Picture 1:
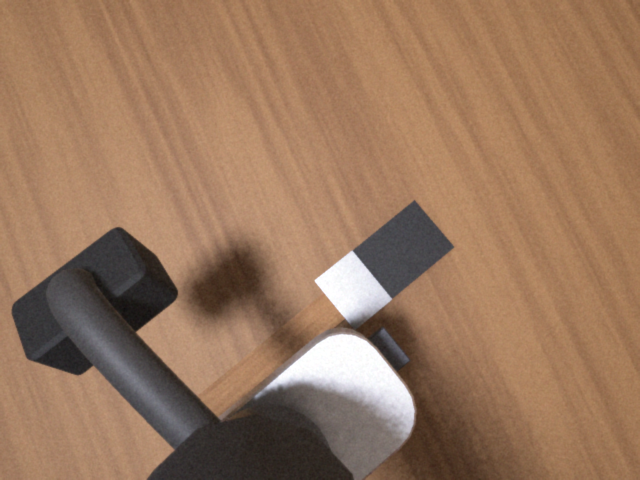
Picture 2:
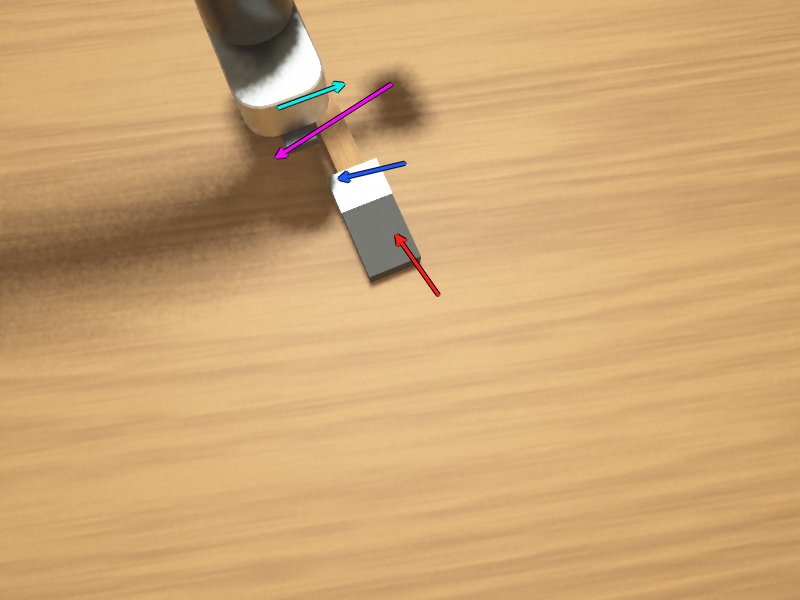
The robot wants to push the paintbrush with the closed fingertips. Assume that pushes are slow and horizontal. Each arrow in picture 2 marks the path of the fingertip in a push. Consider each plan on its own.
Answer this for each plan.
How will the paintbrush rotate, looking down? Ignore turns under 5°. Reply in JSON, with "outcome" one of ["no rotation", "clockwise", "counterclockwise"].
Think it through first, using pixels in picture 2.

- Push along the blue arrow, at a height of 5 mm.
Center of mass: (349, 166)
Path: (404, 163) to (340, 178)
Looking along the push, its line passes 6 mm left of the center of mass.
Pushing on the left turns it clockwise.
Answer: {"outcome": "clockwise"}

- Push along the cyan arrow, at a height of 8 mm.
Center of mass: (349, 166)
Path: (278, 107) to (342, 84)
Looking along the push, its line passes 57 mm left of the center of mass.
Pushing on the left turns it clockwise.
Answer: {"outcome": "clockwise"}
